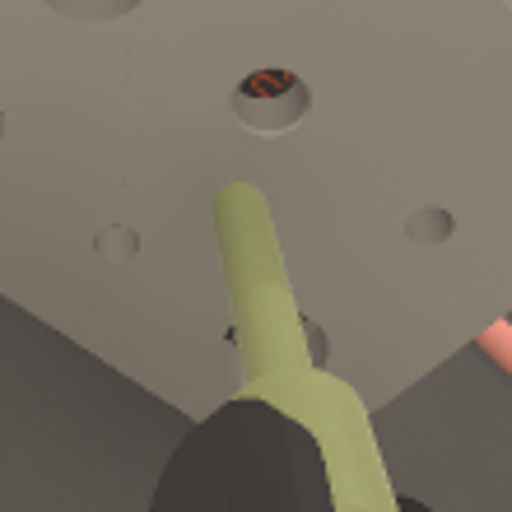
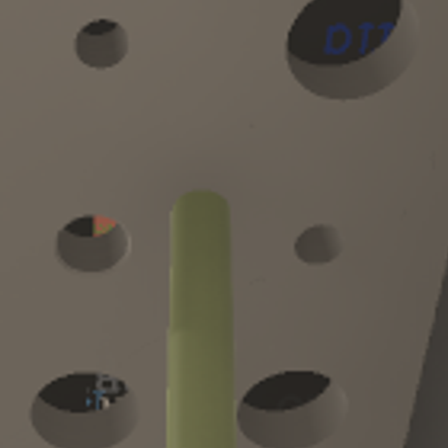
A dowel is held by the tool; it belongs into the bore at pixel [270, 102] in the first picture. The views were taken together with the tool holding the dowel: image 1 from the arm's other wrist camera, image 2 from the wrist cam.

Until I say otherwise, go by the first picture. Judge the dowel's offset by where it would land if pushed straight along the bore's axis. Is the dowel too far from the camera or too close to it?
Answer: Too far from the camera, by 11.5 mm.
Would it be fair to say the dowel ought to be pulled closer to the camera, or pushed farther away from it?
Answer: pulled
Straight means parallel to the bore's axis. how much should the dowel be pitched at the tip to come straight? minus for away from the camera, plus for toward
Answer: +7°
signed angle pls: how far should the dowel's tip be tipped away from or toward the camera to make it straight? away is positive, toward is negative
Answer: -7°
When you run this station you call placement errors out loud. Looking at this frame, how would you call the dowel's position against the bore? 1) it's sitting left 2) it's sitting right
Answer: 1
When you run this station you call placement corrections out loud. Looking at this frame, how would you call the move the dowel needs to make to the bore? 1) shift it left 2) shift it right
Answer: 2
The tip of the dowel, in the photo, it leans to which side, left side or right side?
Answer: left
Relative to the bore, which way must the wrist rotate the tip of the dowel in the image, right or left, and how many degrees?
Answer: Right, 3 degrees
